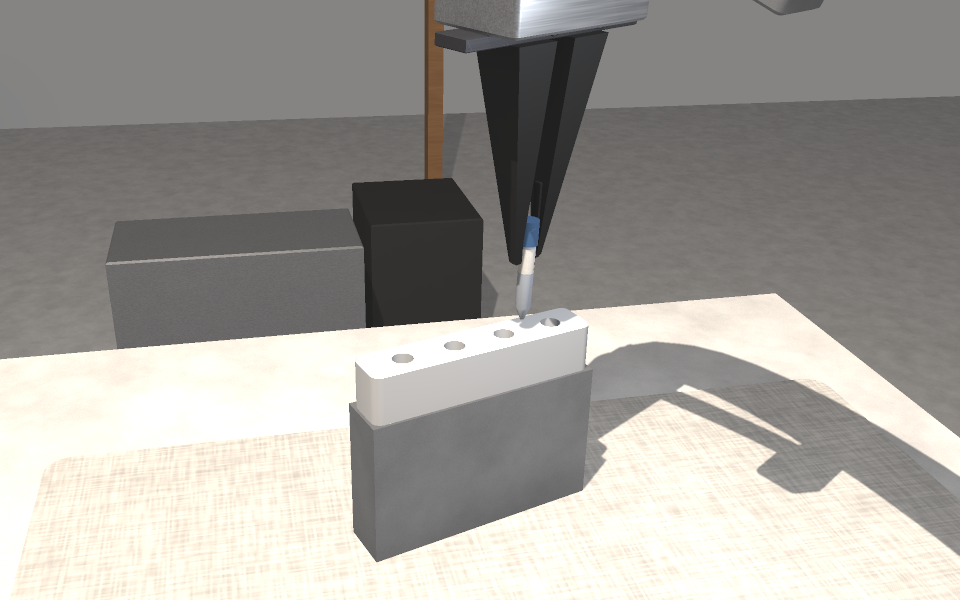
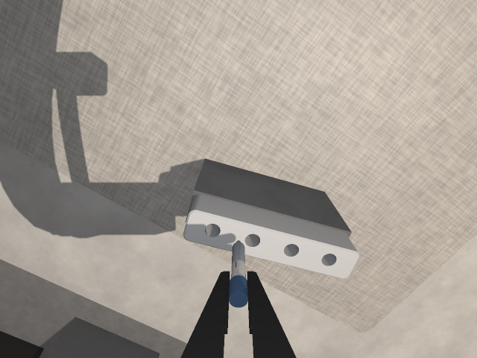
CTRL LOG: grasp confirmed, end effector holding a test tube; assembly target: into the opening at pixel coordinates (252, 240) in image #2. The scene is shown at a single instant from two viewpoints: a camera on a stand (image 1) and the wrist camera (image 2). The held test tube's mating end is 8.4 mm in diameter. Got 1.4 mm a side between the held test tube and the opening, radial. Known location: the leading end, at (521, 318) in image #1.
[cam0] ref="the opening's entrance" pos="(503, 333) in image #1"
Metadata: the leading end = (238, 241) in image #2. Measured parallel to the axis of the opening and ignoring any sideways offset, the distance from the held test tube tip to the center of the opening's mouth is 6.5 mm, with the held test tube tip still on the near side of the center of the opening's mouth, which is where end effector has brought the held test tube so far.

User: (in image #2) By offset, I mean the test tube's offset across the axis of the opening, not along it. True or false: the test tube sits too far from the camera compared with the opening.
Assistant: False
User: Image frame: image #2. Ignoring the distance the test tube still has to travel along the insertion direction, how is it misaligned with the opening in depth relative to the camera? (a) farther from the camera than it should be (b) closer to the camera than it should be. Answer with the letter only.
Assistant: b
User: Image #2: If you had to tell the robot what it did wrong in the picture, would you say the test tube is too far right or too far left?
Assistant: I'd say it's too far left.
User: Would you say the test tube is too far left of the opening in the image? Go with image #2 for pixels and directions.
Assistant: Yes
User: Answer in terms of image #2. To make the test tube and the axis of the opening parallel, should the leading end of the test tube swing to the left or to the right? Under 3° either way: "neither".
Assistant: neither
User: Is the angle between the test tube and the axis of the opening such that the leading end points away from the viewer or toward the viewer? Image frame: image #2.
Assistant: away
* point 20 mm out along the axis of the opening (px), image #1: (505, 299)
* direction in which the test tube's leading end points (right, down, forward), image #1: [-0.06, 0.89, 0.44]
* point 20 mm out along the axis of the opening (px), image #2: (253, 257)
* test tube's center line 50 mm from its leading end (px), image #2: (238, 291)
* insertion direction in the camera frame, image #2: [0.00, -0.37, 0.93]
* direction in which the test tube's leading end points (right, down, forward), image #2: [0.00, -0.33, 0.94]
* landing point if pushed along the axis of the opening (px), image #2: (238, 236)
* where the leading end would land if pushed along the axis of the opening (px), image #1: (521, 329)
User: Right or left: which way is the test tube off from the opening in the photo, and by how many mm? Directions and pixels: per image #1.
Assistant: Right, 9.2 mm
